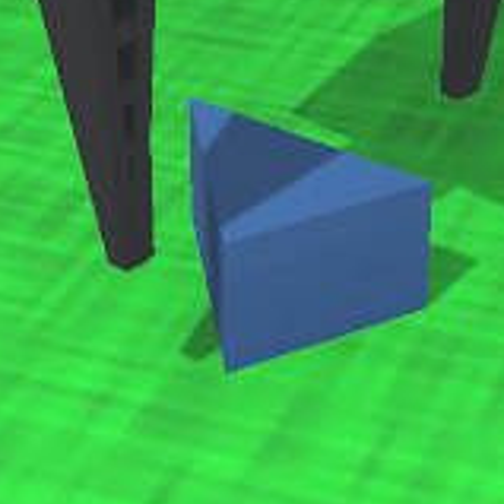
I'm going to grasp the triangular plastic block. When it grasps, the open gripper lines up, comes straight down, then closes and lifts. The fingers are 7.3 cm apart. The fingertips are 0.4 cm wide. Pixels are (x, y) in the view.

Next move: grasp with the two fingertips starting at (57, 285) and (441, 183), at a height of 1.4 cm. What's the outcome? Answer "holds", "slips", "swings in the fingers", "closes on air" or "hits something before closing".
holds
